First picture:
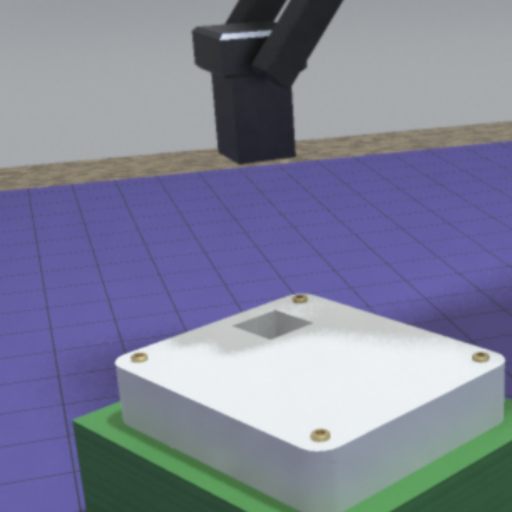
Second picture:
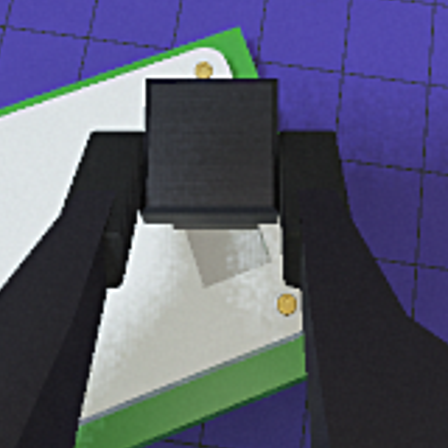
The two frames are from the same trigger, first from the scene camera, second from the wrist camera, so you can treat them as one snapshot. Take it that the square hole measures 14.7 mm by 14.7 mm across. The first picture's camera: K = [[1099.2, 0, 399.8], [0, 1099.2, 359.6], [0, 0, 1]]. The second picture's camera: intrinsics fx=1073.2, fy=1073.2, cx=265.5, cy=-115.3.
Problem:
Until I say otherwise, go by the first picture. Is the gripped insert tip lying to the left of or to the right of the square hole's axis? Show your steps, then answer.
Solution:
Tip at (256, 155), square hole at (272, 324)
Gap along the axis ≈ 43.4 mm
Pushed straight in, it lands at (269, 326)
Its miss has a component of 4.1 px to the left
Scale that way ≈ 3.98 px/mm
Offset = 4.1 / 3.98 = 1.0 mm
So: left

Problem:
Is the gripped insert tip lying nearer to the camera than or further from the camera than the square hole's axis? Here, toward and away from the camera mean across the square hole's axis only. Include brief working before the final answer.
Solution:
Tip at (256, 155), square hole at (272, 324)
Gap along the axis ≈ 43.4 mm
Pushed straight in, it lands at (269, 326)
Its miss has a component of 1.5 px nearer to the camera
Scale that way ≈ 1.44 px/mm
Offset = 1.5 / 1.44 = 1.0 mm
So: nearer

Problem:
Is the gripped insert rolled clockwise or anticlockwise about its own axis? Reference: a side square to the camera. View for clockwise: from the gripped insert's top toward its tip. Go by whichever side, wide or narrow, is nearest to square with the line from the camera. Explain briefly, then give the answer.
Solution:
Across its tip, its midline runs from (228, 159) to (284, 151)
Square to the camera, that would run from (226, 157) to (286, 154)
So it's rolled about 20° anticlockwise
So: anticlockwise

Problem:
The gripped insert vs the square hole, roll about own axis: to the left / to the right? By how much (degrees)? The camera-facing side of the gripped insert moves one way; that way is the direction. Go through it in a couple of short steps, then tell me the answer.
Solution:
Across its tip, its midline runs from (228, 159) to (284, 151)
Matched to the square hole, that would run from (233, 161) to (279, 150)
So it's rolled about 20° to the left
So: left, 20 degrees
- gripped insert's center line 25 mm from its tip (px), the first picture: (248, 46)
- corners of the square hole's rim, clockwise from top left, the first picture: (231, 325), (275, 309), (314, 322), (270, 339)
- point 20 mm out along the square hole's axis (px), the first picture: (267, 248)
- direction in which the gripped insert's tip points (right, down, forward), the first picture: [0.02, 0.92, 0.40]
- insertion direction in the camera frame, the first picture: [0.02, 0.92, 0.40]
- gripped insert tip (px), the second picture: (216, 186)
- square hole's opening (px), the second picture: (226, 239)
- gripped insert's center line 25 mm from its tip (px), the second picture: (211, 150)
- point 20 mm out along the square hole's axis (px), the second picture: (223, 221)
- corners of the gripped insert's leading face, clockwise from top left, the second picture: (176, 145), (258, 144), (258, 229), (173, 230)
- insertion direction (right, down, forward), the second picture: [-0.01, 0.47, 0.88]
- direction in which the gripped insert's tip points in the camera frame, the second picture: [-0.01, 0.47, 0.88]
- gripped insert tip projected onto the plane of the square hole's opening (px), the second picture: (223, 233)
